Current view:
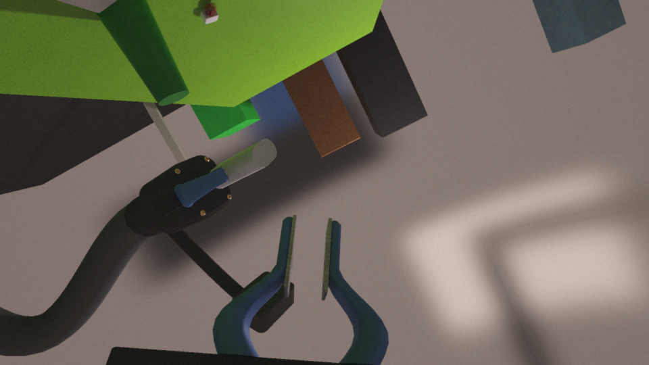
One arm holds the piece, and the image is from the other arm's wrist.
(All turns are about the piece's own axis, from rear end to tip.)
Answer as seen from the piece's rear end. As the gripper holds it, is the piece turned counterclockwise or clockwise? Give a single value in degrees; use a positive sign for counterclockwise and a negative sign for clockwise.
-10
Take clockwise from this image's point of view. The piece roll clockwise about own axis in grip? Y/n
no
